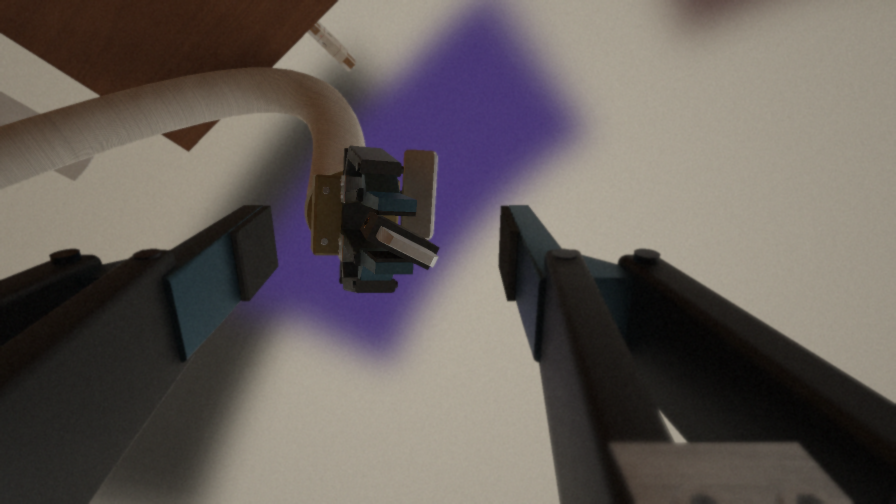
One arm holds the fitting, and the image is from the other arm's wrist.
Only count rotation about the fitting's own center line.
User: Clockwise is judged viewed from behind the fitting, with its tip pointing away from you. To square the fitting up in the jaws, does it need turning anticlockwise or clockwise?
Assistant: Clockwise
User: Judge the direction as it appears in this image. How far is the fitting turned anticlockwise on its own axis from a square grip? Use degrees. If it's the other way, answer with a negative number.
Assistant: -25
